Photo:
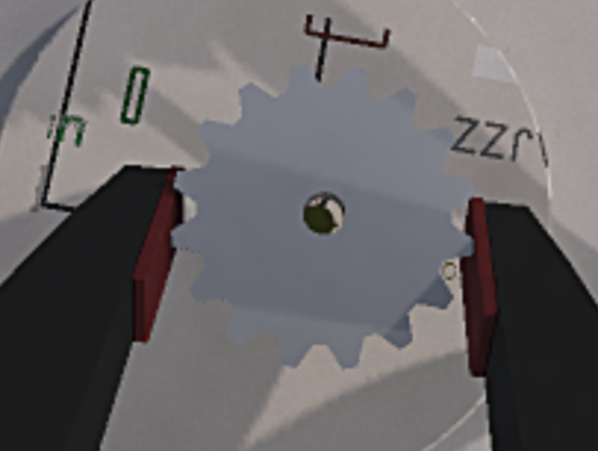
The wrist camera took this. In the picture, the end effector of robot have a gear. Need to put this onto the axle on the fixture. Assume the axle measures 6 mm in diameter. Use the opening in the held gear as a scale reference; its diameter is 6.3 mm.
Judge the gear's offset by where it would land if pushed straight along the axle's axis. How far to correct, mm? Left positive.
1.1 mm
